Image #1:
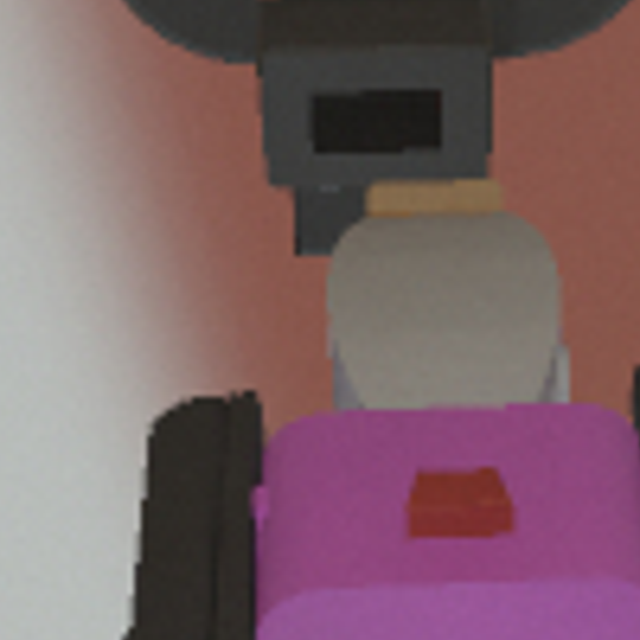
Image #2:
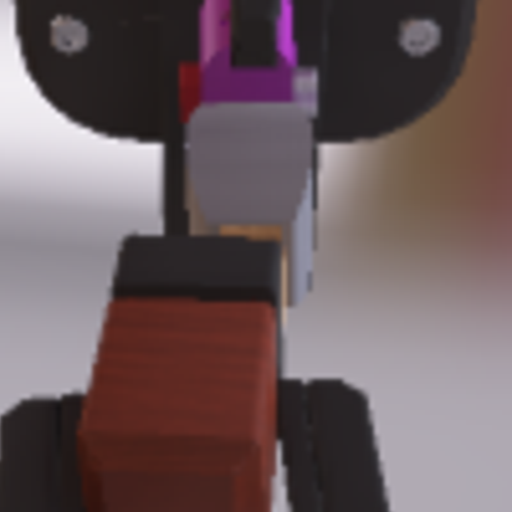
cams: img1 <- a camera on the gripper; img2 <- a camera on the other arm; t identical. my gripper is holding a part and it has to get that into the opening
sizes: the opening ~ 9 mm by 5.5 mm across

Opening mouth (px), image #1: (376, 122)
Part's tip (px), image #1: (434, 209)
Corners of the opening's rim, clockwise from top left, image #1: (309, 92), (442, 88), (442, 150), (312, 154)
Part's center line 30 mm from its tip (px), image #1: (456, 530)
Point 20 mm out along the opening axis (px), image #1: (383, 330)
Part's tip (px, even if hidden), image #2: (251, 306)
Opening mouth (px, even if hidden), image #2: (205, 312)
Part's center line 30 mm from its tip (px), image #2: (248, 112)
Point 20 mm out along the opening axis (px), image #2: (227, 169)
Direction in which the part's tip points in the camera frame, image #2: [-0.06, 0.63, -0.77]
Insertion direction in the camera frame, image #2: [-0.15, 0.63, -0.76]
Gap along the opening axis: 5.5 mm
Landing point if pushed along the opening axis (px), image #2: (246, 349)
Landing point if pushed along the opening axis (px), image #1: (431, 156)
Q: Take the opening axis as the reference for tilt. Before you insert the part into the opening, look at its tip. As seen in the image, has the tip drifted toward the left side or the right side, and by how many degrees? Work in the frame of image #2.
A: The right side, 5 degrees
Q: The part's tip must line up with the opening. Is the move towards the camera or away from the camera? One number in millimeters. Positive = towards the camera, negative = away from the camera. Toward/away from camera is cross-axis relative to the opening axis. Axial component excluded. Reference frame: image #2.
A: 3.3
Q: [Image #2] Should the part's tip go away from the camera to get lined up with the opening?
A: No
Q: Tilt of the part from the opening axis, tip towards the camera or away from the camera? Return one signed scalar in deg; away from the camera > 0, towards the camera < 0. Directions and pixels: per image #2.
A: -1
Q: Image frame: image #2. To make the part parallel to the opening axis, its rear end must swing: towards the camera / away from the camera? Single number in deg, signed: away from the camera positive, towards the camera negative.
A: -1
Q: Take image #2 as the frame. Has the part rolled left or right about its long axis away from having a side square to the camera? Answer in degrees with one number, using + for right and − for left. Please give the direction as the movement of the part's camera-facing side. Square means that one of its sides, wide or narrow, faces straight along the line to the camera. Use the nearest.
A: 0
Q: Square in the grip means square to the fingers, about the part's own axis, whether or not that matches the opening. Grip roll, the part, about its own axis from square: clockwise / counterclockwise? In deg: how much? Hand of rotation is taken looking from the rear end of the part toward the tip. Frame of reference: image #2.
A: Clockwise, 2 degrees
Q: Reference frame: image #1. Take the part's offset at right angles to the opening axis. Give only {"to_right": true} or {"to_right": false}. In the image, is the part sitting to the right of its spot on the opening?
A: {"to_right": true}
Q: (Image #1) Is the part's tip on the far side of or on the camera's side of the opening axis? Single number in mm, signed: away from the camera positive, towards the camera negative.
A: 3.3
